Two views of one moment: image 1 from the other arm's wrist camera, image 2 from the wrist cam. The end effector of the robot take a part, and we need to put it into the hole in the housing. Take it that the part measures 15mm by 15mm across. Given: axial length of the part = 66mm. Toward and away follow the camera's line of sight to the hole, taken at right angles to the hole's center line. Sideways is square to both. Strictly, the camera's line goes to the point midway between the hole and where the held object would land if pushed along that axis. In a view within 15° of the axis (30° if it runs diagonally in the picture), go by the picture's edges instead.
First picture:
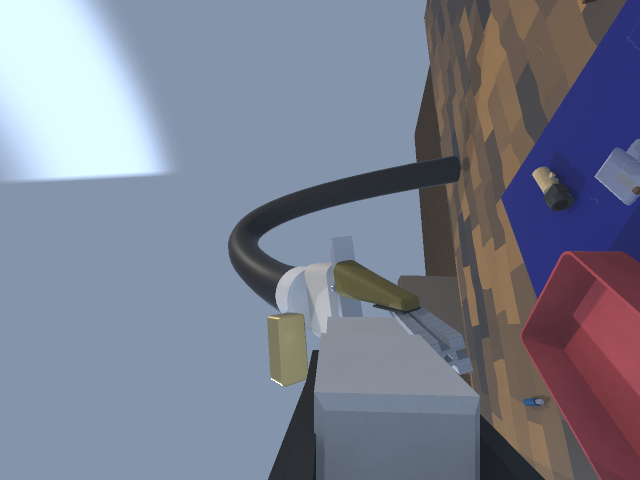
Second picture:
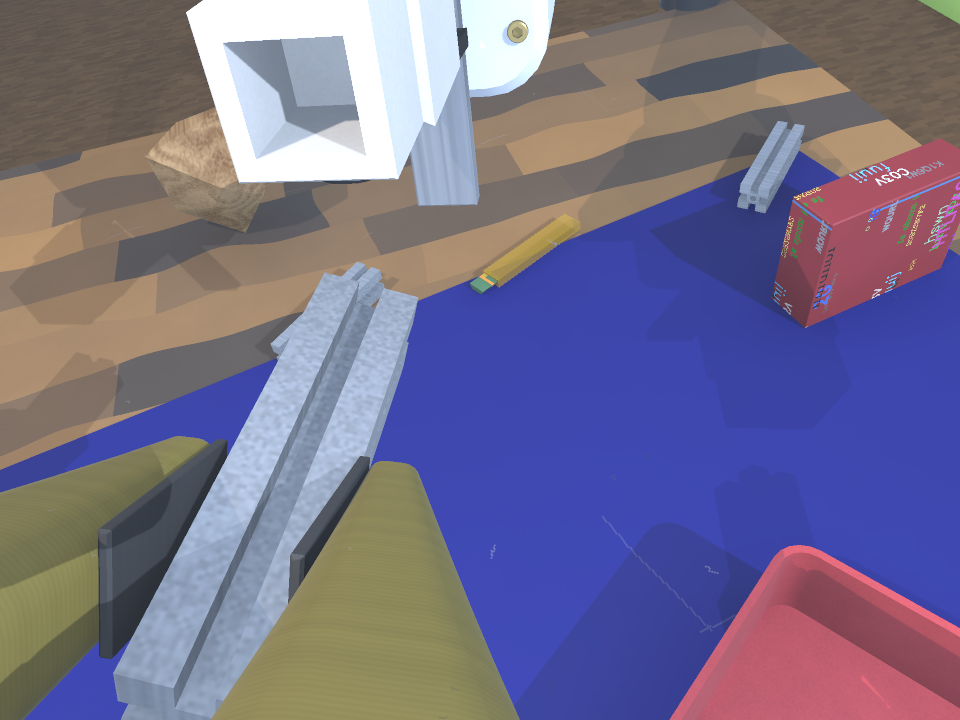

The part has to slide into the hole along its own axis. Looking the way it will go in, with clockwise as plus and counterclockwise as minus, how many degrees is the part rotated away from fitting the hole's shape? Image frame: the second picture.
+18°
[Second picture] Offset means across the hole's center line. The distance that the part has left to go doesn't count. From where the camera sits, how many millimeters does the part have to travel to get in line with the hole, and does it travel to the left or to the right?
24.0 mm, to the left
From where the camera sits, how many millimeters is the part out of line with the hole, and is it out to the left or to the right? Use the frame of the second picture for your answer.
24.0 mm, to the right
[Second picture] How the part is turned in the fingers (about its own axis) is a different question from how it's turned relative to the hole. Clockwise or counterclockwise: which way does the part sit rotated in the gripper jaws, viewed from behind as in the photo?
Clockwise
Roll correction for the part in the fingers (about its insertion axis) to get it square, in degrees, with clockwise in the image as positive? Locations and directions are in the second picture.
-10°
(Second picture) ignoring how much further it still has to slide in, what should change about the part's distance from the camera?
make it closer
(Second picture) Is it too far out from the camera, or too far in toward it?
Too far out from the camera, 25.5 mm.
